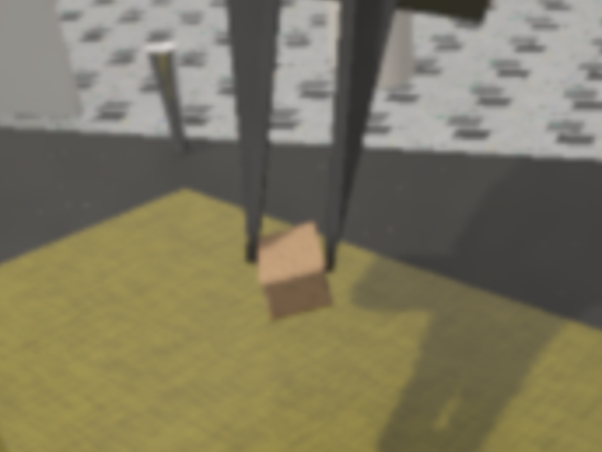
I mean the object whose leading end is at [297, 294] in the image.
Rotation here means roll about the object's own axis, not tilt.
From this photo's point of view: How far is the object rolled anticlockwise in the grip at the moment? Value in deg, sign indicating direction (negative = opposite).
19.6
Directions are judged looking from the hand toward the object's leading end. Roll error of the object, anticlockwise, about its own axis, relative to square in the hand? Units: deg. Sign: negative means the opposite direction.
-19.6
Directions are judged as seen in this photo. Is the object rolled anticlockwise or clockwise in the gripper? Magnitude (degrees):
19.6 degrees anticlockwise
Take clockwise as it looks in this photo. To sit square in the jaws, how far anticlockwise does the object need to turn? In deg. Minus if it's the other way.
-19.6
